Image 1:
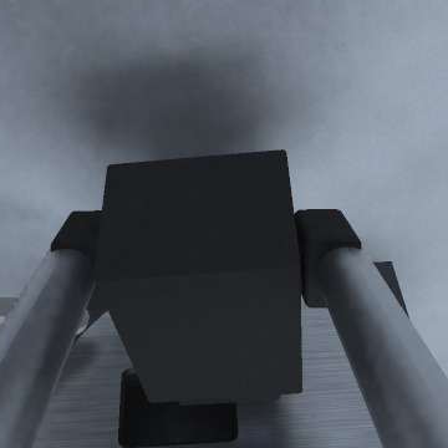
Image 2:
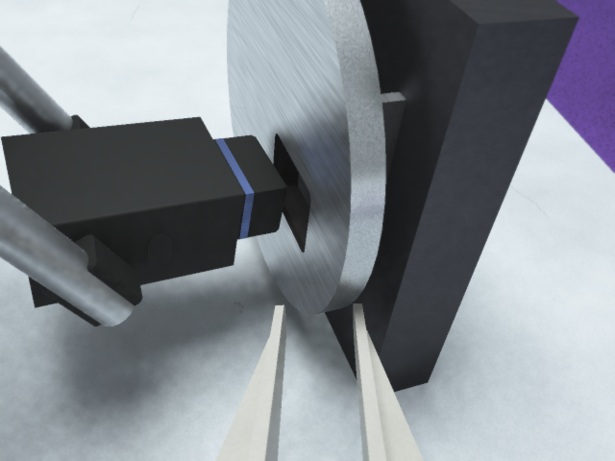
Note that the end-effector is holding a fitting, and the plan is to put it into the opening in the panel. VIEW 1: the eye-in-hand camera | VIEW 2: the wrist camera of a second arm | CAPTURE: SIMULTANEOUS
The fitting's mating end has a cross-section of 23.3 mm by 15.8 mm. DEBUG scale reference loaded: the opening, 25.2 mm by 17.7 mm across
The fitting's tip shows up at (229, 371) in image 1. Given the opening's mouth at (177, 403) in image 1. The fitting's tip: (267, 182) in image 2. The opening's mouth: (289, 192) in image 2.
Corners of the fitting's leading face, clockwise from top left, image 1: (184, 345), (273, 339), (278, 399), (183, 405)
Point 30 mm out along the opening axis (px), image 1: (170, 332)
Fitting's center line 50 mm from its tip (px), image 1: (204, 253)
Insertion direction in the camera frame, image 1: [0.01, 0.72, 0.69]
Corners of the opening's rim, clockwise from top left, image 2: (276, 135), (309, 196), (302, 250), (272, 188)
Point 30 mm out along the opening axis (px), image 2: (170, 210)
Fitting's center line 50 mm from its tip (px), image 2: (74, 212)
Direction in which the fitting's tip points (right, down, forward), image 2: [0.89, -0.18, 0.42]
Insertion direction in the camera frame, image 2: [0.94, -0.17, 0.31]
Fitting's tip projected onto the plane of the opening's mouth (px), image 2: (273, 181)
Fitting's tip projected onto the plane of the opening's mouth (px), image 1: (229, 375)
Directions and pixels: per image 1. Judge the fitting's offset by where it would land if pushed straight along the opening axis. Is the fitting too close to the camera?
No.
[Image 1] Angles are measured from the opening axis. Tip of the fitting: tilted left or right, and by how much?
Right by 6°
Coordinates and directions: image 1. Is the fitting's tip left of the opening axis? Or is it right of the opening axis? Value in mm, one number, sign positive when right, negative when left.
13
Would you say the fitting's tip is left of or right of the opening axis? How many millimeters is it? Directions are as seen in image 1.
Right, 13 mm
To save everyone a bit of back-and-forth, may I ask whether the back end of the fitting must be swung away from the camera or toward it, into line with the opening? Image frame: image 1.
Away
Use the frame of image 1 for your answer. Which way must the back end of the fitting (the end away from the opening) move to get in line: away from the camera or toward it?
Away from the camera
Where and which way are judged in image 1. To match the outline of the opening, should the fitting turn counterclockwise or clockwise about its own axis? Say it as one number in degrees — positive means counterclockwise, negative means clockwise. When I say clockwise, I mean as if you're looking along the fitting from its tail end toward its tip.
2
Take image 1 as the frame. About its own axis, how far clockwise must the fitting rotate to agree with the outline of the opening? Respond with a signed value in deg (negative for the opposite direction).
-2
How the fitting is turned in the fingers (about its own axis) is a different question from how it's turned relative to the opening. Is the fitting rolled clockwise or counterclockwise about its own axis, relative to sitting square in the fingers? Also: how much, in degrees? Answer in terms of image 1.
0 degrees
